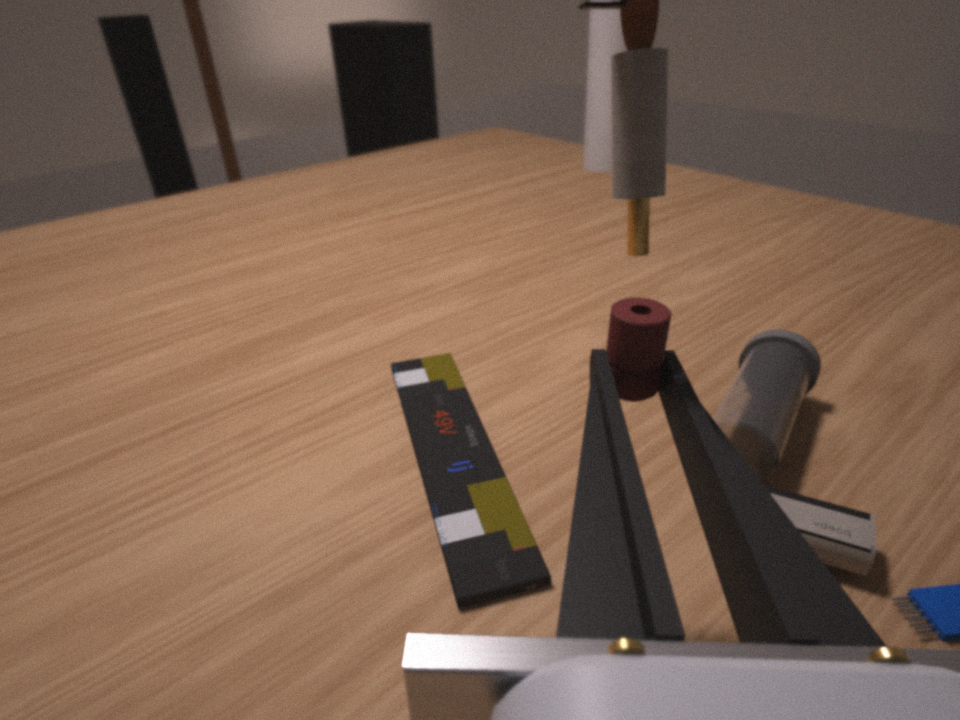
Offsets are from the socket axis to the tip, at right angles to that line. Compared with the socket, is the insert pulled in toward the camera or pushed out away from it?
Pulled in

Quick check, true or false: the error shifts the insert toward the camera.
True

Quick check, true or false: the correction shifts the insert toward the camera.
False

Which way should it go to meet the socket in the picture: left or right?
Right

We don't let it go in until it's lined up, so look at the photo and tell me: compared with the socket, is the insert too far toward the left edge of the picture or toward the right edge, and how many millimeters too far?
Toward the left edge, 2.4 mm

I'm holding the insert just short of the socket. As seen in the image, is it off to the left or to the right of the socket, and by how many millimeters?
To the left, 2.4 mm

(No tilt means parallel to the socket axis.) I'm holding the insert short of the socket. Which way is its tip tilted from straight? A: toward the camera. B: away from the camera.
A

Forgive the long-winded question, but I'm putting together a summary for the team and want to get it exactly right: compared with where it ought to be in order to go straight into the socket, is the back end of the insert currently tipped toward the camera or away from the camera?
Away

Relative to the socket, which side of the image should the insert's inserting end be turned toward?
Left
